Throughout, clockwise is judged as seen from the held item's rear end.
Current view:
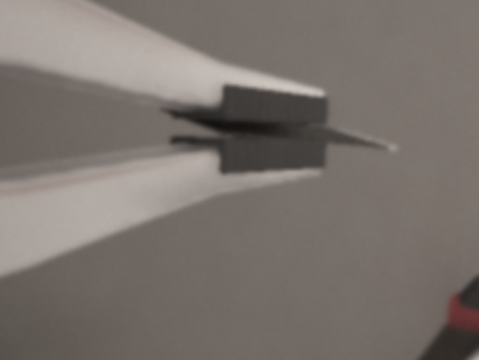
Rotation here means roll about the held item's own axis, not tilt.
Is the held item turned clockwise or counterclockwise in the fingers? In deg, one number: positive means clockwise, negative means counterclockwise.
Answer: 13
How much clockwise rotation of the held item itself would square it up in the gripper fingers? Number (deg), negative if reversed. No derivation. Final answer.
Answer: -13
